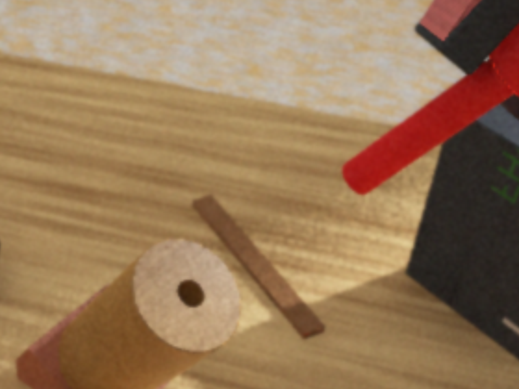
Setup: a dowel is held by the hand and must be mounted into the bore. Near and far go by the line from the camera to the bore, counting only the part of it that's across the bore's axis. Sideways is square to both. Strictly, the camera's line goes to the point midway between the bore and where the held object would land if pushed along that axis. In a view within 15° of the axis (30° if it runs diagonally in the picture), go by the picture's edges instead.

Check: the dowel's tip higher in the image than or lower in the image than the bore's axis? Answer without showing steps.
Lower
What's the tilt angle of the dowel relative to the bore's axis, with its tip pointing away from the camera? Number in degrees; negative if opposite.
-11
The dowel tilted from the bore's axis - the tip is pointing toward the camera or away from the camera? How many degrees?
Toward, 11 deg
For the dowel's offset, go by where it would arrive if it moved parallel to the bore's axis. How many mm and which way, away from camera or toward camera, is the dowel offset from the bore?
1.2 mm away from the camera.
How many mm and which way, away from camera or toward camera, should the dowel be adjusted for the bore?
1.2 mm toward the camera.
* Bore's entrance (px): [191, 293]
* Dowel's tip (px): [355, 178]
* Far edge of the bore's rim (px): [200, 285]
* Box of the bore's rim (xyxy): [177, 279, 204, 307]
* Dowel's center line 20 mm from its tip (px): [434, 123]
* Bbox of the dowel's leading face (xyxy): [341, 162, 369, 195]
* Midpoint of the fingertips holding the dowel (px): [485, 90]
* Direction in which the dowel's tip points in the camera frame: [-0.55, 0.40, 0.73]
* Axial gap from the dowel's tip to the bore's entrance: 66.0 mm
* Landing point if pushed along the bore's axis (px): [200, 299]
